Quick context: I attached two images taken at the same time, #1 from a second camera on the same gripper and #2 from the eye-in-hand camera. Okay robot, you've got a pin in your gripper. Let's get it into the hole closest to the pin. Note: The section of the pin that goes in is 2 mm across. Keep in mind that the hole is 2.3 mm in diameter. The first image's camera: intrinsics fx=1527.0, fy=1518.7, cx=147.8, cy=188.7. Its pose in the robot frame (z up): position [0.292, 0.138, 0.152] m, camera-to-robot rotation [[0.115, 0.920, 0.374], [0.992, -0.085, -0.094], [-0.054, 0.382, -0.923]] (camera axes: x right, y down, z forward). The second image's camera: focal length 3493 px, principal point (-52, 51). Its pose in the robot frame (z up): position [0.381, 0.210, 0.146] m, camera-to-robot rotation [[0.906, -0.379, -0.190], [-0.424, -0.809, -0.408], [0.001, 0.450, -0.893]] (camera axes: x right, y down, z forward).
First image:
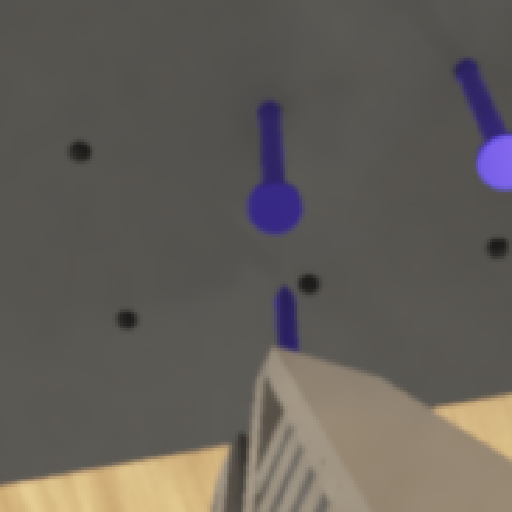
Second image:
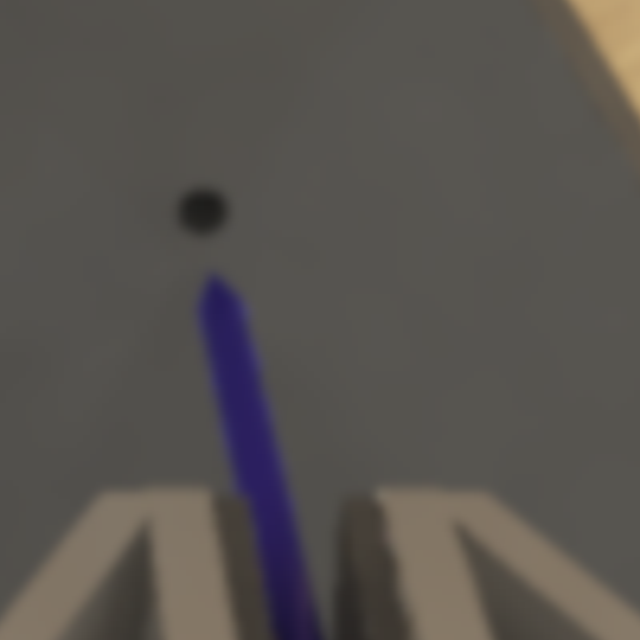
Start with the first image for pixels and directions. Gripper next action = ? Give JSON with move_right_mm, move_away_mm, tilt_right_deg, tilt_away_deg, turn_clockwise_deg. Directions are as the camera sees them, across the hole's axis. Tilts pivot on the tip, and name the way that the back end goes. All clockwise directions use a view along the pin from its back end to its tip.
{"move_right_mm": 2.5, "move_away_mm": 0.7, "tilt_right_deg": 0, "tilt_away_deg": -3, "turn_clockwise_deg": 0}
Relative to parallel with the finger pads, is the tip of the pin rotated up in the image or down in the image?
Up
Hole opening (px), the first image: (309, 284)
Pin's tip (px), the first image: (284, 284)
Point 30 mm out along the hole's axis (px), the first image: (325, 446)
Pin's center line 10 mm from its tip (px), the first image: (287, 336)
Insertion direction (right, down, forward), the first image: [0.05, -0.38, 0.92]
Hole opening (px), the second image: (203, 212)
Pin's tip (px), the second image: (212, 273)
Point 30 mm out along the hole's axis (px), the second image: (258, 630)
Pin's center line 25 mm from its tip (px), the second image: (289, 607)
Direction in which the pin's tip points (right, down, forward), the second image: [-0.04, -0.43, 0.90]
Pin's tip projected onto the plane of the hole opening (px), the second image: (210, 263)
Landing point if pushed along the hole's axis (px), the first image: (283, 280)
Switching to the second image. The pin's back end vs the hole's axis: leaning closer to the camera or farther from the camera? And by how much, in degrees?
Closer, 1°
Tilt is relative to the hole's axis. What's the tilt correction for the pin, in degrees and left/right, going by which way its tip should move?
3° right
